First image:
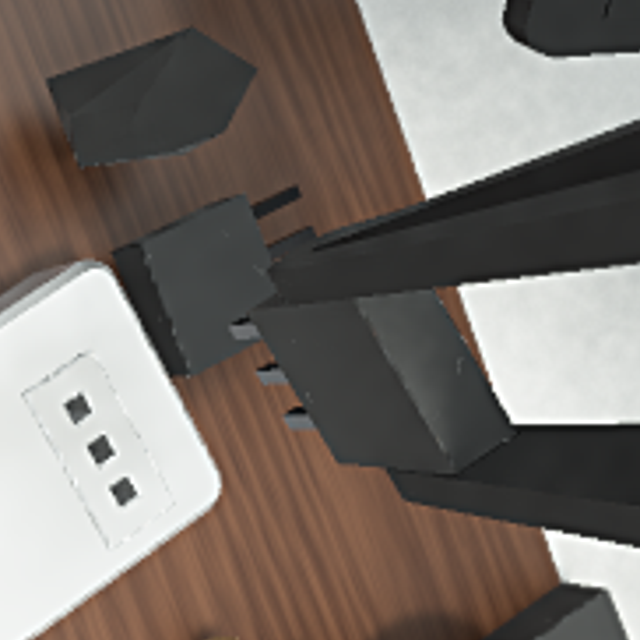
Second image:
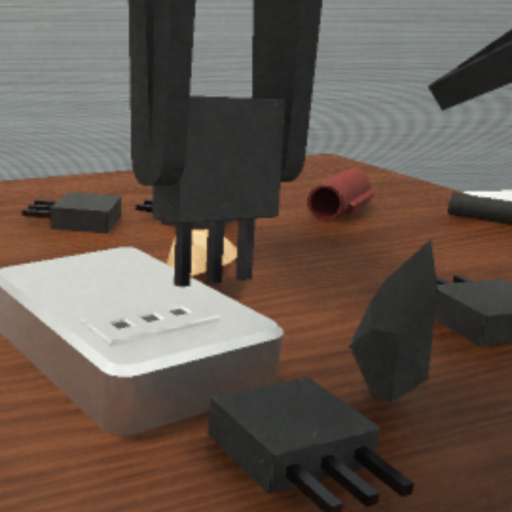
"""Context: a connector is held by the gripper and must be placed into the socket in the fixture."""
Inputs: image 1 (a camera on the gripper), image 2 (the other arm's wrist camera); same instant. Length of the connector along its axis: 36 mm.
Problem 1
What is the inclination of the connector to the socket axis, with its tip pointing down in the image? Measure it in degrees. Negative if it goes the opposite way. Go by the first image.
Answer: 0
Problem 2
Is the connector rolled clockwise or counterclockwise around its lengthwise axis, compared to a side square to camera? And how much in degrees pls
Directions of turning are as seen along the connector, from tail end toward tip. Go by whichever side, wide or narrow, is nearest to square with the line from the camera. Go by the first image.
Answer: 30° counterclockwise
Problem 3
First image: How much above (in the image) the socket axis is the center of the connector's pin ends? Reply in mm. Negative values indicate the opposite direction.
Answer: 12
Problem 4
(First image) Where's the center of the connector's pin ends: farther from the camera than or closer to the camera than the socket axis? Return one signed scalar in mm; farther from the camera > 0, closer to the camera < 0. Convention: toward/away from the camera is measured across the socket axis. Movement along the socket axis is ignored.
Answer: 18
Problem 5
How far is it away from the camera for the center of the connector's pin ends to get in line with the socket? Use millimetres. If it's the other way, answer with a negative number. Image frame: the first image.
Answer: -18
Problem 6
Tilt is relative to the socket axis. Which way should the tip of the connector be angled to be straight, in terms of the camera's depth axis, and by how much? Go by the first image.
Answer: Toward the camera, 10°
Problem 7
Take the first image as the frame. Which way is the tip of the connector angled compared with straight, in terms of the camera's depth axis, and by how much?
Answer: Away from the camera, 10°
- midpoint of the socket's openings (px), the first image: (103,450)
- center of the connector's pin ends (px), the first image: (265,373)
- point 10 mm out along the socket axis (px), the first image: (139,452)
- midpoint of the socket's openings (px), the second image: (150,316)
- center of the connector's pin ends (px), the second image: (213,282)
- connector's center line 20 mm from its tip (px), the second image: (217,183)
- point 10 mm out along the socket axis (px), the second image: (152,277)
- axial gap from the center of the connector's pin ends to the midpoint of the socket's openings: 16 mm
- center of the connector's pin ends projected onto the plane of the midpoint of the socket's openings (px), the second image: (208,351)
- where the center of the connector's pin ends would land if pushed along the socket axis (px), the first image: (198,377)
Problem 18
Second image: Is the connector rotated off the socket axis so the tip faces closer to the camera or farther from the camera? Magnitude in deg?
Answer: 10° closer
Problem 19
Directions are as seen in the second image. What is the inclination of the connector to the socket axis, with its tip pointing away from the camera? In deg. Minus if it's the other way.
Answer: -10
